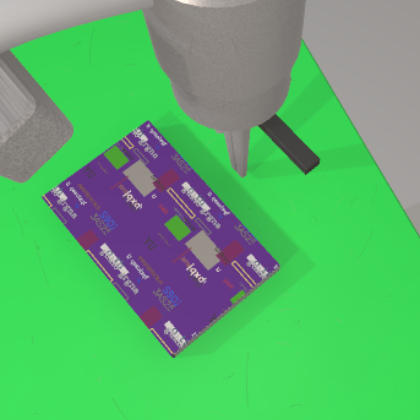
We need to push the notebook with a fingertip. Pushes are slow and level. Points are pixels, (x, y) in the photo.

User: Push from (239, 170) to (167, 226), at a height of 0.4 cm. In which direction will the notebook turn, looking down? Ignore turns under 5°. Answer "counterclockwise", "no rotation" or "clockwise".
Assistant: no rotation

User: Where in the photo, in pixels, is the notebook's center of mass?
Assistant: (160, 233)

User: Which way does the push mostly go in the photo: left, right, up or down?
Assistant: left
